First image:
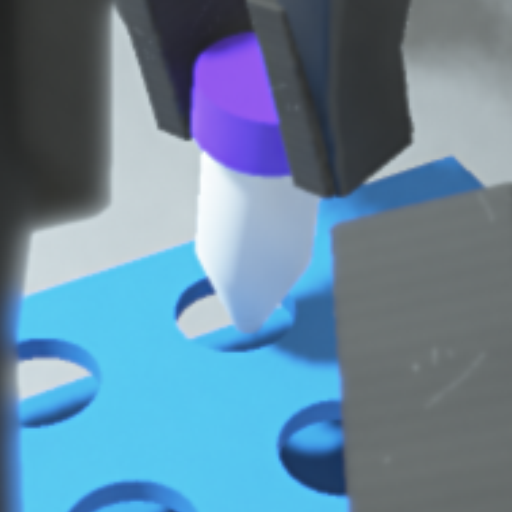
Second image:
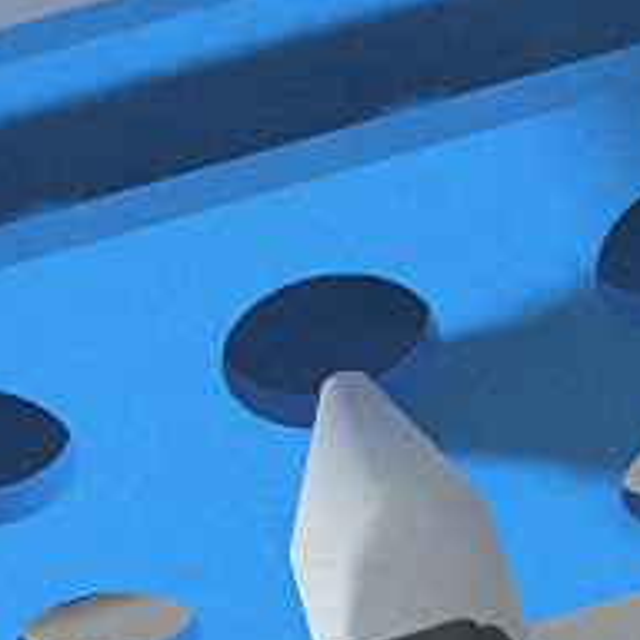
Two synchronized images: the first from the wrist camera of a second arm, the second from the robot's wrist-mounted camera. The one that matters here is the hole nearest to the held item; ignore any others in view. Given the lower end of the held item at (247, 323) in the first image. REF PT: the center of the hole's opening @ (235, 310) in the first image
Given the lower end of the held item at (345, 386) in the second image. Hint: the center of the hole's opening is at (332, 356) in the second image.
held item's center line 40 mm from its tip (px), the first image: (266, 127)
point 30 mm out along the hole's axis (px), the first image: (235, 159)
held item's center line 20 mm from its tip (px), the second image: (402, 573)
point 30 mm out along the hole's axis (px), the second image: (406, 638)
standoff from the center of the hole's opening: 0 mm
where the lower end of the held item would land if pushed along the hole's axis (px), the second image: (345, 383)
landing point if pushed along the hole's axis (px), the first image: (247, 324)
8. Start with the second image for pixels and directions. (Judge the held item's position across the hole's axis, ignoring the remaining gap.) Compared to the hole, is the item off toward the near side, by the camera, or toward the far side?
Toward the far side, 4 mm.
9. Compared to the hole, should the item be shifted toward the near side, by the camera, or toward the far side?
Toward the near side, 4 mm.
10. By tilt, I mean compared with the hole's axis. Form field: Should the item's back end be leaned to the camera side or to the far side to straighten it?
The back end should be leaned 5.0° to the camera side.
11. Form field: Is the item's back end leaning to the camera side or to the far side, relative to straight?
The back end leans 5.0° to the far side.
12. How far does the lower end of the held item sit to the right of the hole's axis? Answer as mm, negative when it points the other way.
0
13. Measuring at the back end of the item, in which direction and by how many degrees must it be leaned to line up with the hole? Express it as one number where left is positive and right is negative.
+1.8°
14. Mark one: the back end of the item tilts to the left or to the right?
right
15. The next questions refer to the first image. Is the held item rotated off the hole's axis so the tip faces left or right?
left
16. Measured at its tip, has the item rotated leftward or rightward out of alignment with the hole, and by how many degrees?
Leftward, 3.7°
